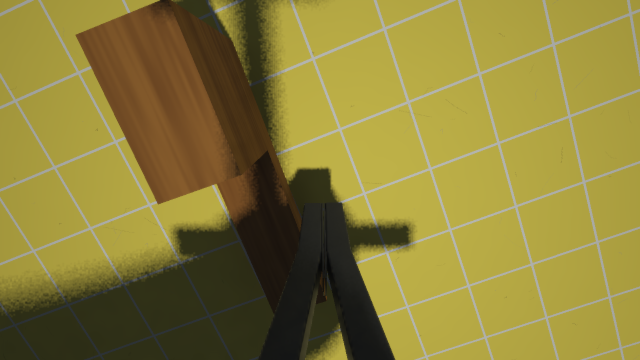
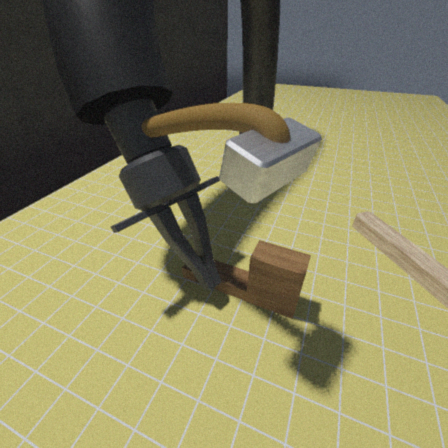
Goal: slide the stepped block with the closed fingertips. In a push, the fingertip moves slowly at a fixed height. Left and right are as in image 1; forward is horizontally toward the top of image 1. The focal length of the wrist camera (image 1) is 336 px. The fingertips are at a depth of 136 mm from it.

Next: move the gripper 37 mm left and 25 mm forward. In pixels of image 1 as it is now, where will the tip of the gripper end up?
(227, 152)

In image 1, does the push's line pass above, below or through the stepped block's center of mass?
Through it

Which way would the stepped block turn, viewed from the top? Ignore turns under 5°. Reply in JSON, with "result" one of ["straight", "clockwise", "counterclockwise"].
{"result": "straight"}

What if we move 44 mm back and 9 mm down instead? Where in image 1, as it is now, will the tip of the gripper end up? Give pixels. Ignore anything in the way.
(324, 297)

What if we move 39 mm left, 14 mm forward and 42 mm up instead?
(181, 213)

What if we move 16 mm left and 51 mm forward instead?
(279, 83)
